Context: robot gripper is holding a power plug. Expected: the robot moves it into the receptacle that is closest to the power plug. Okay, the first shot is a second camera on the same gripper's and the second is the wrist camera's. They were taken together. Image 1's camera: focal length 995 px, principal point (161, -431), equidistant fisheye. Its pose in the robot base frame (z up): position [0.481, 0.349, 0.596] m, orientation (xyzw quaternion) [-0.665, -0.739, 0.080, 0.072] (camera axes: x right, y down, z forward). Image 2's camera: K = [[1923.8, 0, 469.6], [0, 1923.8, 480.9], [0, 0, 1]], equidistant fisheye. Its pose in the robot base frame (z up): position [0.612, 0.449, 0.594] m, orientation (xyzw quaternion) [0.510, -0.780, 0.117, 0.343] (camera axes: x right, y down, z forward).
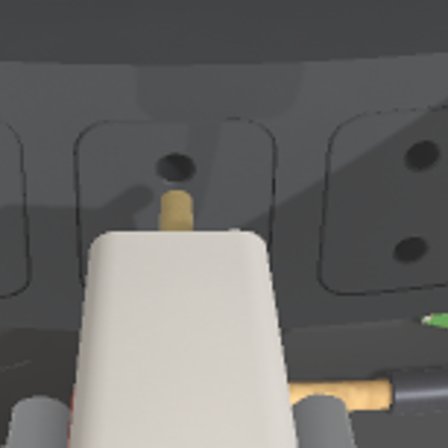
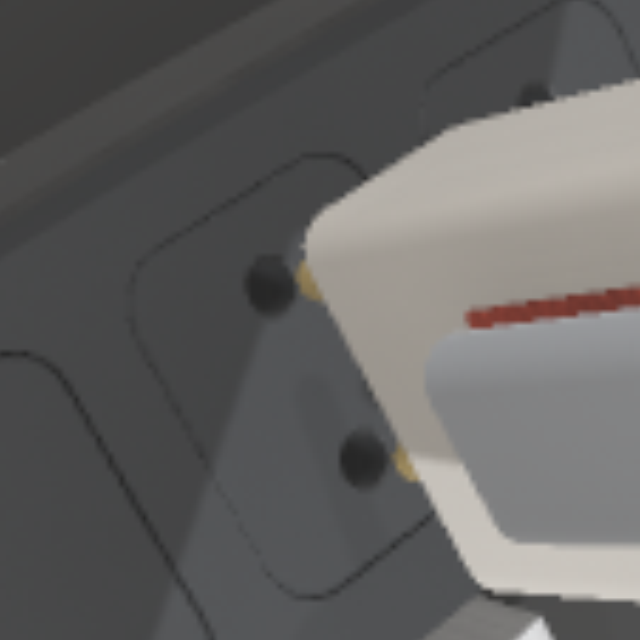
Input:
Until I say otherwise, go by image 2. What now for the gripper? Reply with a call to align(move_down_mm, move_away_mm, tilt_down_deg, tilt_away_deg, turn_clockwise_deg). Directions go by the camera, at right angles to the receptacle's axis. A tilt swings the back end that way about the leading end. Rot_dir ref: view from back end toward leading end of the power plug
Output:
align(0.1, 0.1, 0, 0, 0)
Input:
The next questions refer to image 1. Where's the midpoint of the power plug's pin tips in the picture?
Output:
(175, 249)
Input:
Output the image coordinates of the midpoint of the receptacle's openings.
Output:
(175, 218)
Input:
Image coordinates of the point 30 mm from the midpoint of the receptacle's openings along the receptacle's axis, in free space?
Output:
(177, 347)
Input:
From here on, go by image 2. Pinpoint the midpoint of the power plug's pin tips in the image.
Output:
(364, 368)
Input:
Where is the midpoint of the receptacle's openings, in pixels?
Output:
(319, 373)
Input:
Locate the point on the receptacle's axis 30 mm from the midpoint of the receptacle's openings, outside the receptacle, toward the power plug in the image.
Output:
(510, 357)
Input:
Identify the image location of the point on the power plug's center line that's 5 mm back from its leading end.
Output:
(394, 365)
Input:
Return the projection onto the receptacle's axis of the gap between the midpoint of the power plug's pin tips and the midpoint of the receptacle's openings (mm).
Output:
8
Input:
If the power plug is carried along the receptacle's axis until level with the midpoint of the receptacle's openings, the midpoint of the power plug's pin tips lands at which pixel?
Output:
(319, 372)
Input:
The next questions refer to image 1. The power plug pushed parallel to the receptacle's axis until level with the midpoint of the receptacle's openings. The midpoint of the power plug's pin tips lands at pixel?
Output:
(175, 219)
